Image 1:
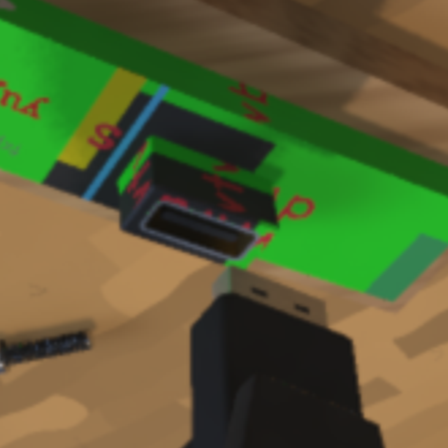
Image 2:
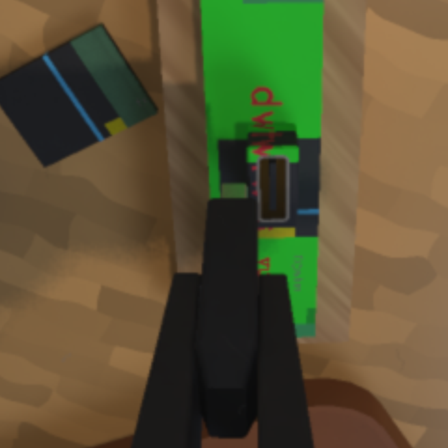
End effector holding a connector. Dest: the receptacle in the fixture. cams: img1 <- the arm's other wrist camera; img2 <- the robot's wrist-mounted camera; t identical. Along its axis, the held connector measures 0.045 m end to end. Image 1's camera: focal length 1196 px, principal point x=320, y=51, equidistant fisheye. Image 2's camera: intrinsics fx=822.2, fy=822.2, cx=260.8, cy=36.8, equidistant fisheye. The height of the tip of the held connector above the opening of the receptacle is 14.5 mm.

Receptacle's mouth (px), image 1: x=200, y=231
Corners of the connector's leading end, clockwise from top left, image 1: x=229, y=262, x=326, y=300, x=306, y=320, x=210, y=284
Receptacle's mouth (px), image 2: x=273, y=189
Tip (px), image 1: x=269, y=292
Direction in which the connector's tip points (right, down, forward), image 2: [0.00, -0.45, 0.89]
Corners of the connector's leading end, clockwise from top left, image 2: x=221, y=183, x=246, y=183, x=247, y=242, x=223, y=242
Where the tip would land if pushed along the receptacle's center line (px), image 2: x=236, y=171
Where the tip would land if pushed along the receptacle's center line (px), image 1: x=256, y=207
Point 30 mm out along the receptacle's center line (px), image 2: x=277, y=286
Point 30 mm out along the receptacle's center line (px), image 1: x=219, y=419
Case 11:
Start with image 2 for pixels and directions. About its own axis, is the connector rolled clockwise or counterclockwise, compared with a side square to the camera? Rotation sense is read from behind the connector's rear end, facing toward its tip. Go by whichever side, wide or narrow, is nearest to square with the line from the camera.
Counterclockwise
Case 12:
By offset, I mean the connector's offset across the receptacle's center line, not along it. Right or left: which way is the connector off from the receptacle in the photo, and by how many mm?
Left, 7 mm
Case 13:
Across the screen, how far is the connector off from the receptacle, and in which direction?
7 mm to the left
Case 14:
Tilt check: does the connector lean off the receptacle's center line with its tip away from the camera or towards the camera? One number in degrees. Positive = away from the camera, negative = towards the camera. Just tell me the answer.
-4
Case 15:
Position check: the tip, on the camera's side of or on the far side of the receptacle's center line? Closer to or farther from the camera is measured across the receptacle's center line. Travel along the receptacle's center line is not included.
Camera's side
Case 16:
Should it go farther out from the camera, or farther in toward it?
Farther out from the camera, 4 mm.
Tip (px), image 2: x=234, y=213
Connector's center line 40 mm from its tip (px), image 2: x=227, y=387
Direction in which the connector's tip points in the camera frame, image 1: [-0.09, -0.59, 0.80]
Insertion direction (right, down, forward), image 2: [-0.01, -0.39, 0.92]
